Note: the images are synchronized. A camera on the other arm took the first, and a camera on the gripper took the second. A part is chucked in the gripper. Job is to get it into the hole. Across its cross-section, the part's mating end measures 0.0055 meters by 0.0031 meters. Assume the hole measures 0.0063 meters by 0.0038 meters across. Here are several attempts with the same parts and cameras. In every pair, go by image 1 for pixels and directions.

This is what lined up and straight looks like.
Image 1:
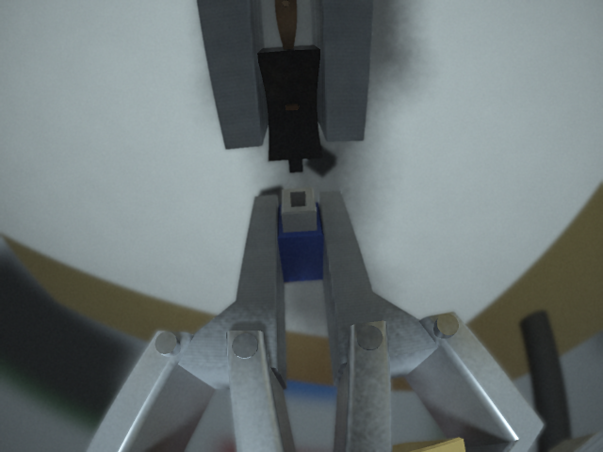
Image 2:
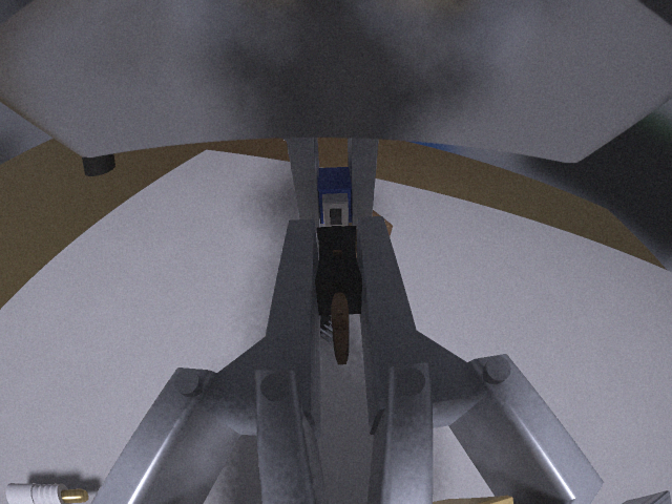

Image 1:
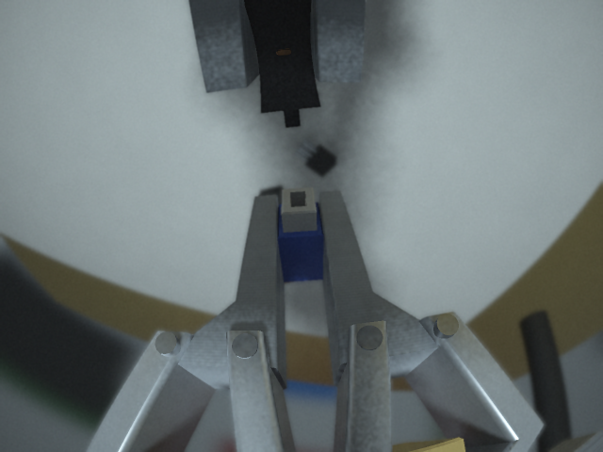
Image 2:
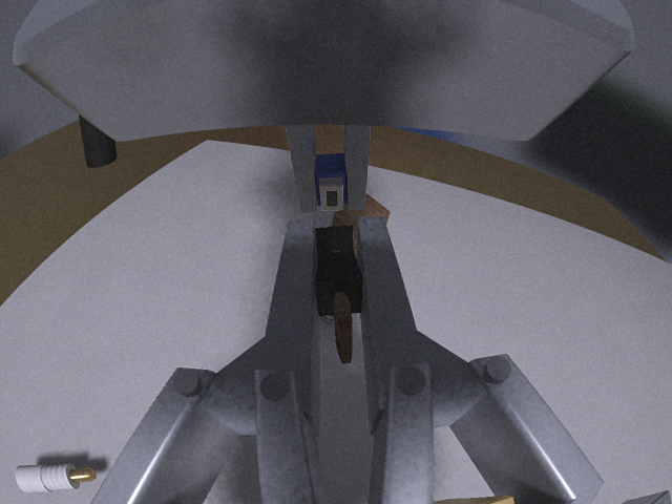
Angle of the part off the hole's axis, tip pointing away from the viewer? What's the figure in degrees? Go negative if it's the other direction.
3
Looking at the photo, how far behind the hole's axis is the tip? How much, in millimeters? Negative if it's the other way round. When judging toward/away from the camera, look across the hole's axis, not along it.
0
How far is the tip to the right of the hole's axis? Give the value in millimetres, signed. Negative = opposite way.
0
